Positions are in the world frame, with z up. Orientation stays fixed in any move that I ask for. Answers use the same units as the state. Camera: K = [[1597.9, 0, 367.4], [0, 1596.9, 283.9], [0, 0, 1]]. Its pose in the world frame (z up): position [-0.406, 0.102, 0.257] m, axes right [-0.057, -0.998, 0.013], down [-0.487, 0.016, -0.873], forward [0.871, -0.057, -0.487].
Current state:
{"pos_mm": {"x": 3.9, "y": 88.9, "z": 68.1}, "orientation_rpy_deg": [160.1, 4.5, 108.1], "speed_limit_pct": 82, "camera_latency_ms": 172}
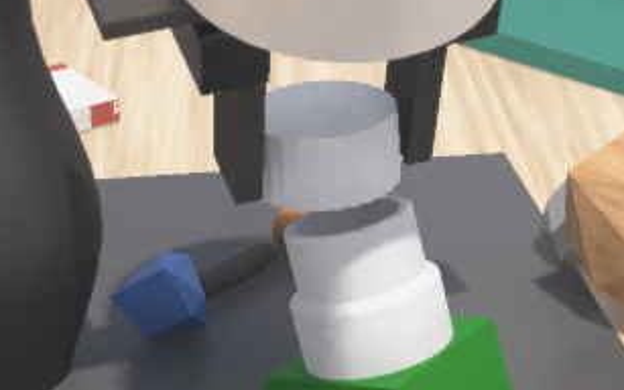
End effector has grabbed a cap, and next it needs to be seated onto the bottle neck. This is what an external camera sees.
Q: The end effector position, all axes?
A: {"x": 3.9, "y": 88.9, "z": 68.1}
